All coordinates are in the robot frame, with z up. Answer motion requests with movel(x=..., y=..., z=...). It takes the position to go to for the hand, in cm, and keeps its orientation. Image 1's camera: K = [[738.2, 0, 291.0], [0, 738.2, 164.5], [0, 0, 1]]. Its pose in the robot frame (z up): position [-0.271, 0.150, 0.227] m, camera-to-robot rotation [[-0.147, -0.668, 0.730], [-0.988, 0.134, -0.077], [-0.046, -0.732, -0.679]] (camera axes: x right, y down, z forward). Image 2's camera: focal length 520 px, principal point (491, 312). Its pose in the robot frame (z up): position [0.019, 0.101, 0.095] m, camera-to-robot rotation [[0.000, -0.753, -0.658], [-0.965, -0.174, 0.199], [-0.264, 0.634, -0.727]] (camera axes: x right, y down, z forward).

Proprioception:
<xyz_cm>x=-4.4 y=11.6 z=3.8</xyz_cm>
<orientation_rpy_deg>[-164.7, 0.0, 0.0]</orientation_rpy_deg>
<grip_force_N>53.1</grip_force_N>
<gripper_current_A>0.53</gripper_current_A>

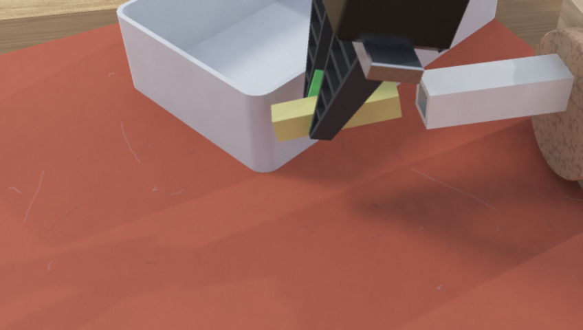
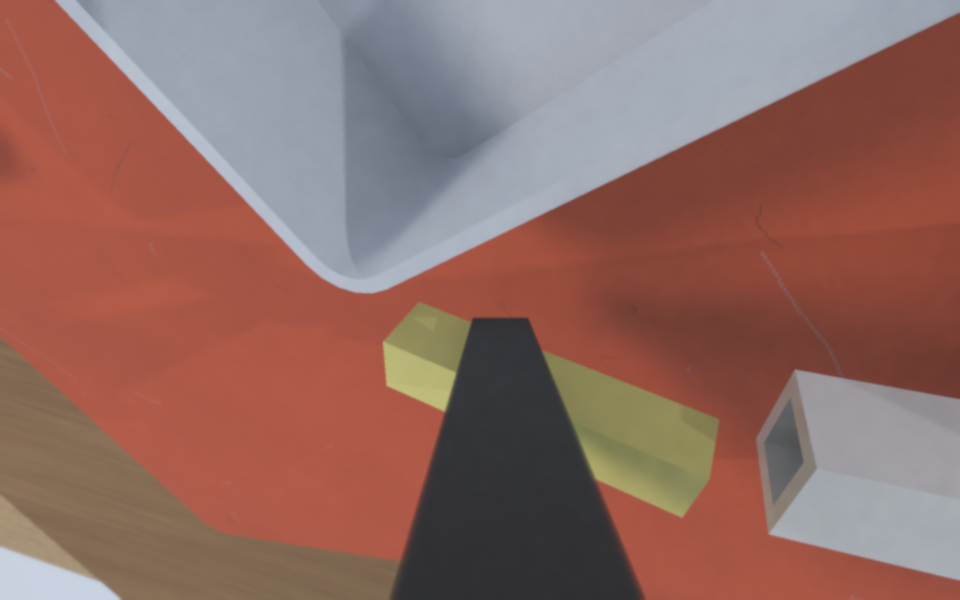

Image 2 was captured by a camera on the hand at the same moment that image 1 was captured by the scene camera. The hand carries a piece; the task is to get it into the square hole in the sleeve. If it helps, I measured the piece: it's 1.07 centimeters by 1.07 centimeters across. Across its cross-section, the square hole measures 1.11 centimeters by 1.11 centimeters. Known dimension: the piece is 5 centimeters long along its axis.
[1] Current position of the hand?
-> x=-4.4 y=11.6 z=3.8
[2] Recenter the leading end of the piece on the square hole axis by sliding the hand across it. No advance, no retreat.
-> movel(x=-4.2, y=11.6, z=3.4)
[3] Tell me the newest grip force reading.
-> 53.1 N
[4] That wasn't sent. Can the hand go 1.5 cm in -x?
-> movel(x=-5.9, y=11.6, z=3.8)
